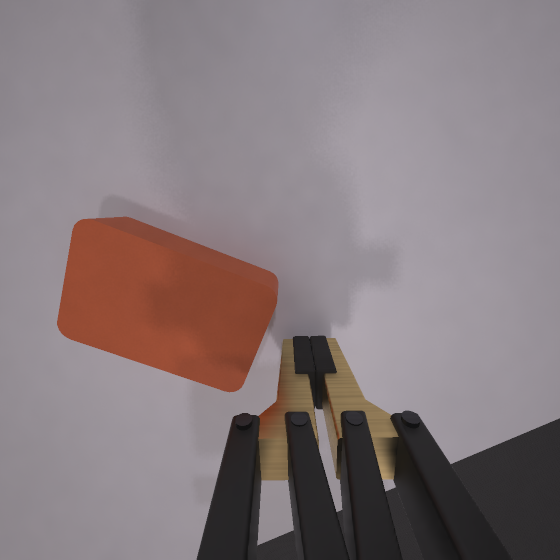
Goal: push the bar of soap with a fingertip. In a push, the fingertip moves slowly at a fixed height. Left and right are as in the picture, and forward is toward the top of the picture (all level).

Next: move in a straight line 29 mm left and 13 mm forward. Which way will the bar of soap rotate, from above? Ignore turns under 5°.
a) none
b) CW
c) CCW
a
